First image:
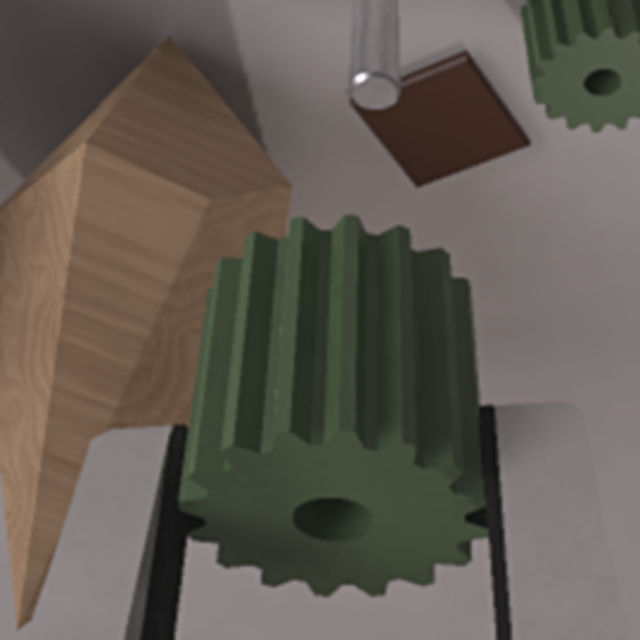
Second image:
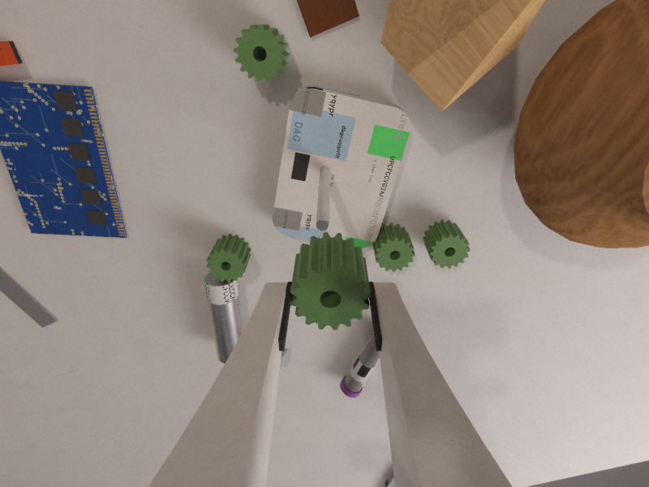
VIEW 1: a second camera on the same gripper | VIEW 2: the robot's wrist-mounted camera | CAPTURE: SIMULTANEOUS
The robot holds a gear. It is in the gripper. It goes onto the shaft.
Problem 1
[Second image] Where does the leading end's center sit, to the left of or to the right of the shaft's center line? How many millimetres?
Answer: right, 3.2 mm
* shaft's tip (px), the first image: x=374, y=93
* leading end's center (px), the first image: x=339, y=304
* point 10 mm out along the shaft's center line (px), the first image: x=374, y=159
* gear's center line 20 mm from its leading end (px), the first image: x=333, y=514
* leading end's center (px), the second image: x=330, y=263
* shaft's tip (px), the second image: x=322, y=225
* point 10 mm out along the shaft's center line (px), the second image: x=322, y=237
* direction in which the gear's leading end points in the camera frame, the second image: [0.00, -0.49, 0.87]
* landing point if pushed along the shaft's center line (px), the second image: x=330, y=226
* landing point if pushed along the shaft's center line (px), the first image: x=346, y=93
